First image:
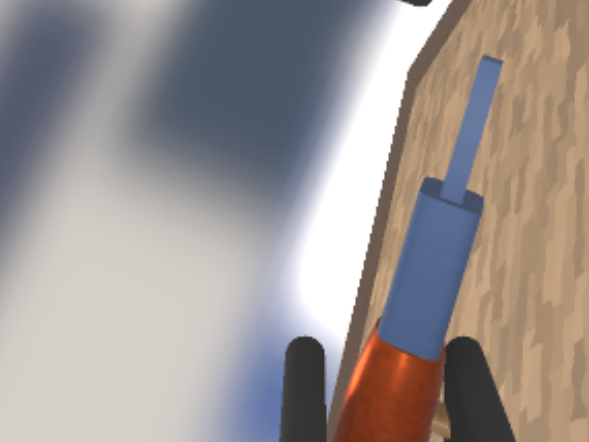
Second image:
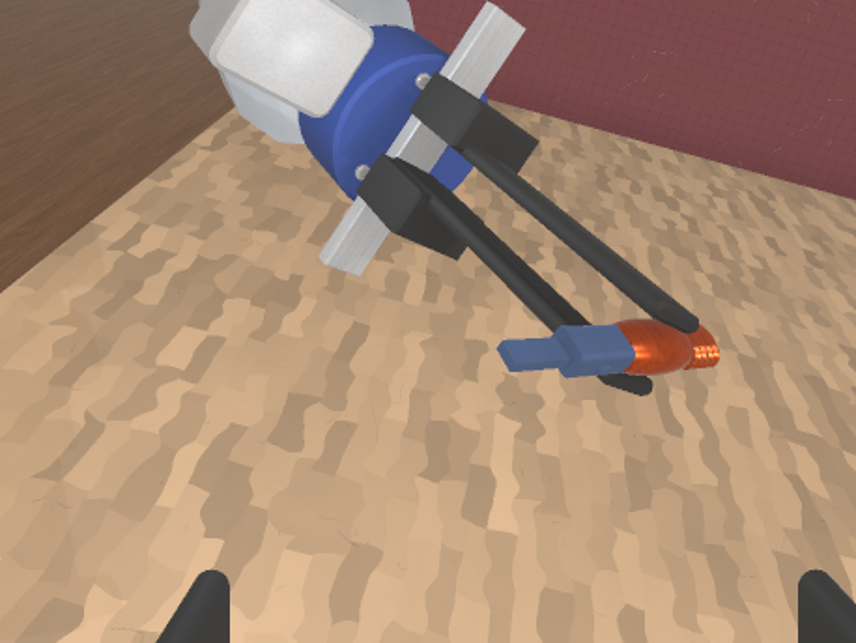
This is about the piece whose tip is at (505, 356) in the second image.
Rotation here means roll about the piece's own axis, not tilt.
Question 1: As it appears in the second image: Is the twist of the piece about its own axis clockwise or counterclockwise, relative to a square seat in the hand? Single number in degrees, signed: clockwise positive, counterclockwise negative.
13.7

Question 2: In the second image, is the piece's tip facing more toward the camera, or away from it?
Toward
